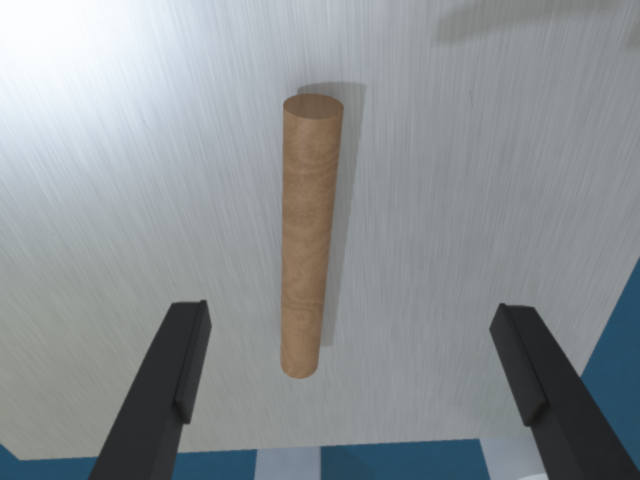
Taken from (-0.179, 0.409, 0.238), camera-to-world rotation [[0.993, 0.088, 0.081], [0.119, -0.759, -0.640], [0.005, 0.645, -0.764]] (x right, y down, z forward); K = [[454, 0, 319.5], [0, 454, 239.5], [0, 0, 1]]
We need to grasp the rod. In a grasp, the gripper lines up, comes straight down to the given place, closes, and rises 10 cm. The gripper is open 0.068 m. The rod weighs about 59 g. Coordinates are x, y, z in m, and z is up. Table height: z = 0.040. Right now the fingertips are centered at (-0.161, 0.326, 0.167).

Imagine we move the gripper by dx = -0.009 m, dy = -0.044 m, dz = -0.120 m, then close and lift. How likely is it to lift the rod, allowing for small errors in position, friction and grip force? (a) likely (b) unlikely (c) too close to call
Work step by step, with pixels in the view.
Open fingertips: (237, 185) and (373, 187)
Their height above the table: 0.007 m
Way in: clear.
The fingers overlap it by 0.019 m from their tips.
Width at the pads: 0.026 m
Once gripped, the pads press on it head-on.
Weight: about 59 g
Center of mass: (304, 264), 0.048 m horizontally from the middle of where it's gripped
The pads can hold that.
Answer: a

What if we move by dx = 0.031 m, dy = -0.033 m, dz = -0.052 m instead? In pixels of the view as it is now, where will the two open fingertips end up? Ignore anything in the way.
(320, 270) and (499, 273)

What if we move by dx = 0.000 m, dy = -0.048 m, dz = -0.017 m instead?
(224, 368) and (426, 369)

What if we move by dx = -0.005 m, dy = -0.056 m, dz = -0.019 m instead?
(212, 373) and (406, 375)
